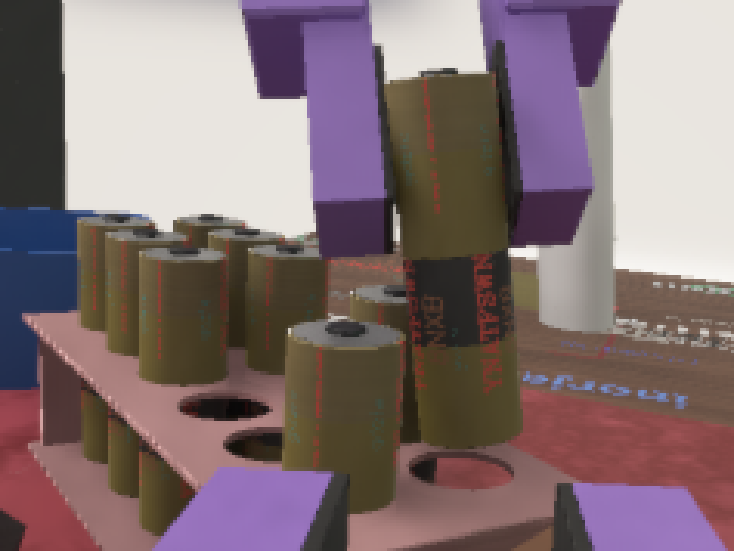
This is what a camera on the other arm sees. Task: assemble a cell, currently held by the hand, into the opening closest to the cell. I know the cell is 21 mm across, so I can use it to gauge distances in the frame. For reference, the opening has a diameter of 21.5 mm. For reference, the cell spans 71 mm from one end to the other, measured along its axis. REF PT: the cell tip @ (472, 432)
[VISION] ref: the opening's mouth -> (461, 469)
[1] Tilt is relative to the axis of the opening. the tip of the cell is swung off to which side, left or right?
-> right
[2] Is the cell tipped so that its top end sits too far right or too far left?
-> left
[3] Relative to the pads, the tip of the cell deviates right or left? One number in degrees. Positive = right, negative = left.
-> +3
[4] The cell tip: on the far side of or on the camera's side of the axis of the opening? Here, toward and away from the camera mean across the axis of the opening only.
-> Far side
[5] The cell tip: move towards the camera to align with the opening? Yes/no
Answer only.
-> Yes
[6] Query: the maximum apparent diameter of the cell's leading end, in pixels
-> 103 px
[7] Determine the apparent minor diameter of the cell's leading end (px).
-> 32 px
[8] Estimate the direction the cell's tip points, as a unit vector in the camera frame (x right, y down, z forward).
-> [0.09, 0.97, 0.23]
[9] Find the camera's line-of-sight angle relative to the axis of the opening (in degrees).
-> 69°
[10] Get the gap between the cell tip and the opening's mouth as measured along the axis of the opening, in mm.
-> 6 mm
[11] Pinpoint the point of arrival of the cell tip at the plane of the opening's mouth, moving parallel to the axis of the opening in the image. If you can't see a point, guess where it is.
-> (470, 461)
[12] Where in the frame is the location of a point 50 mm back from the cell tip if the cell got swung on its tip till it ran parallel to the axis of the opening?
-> (493, 185)
